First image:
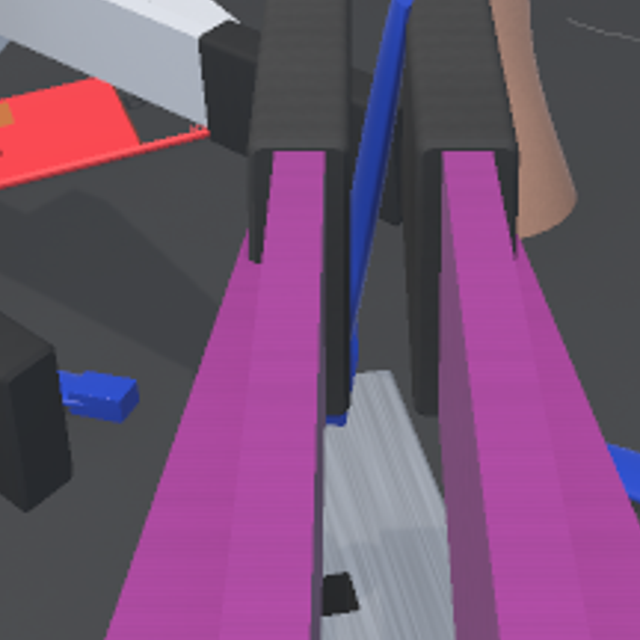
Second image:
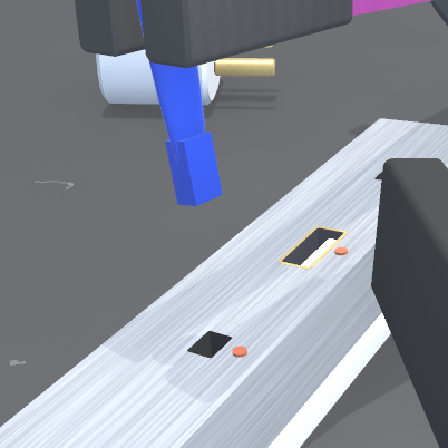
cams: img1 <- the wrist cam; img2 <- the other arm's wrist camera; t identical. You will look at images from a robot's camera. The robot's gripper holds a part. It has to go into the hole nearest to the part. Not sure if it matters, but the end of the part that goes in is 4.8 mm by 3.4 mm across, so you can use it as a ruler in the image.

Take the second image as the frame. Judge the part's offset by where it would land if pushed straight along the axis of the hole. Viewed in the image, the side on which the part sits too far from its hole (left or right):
Right
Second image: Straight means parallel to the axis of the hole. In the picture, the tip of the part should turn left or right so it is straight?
left
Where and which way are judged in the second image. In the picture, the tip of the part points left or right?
right
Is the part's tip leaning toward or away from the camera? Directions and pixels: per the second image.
It's leaning toward the camera.
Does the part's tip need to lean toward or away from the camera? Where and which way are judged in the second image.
It needs to lean away from the camera.
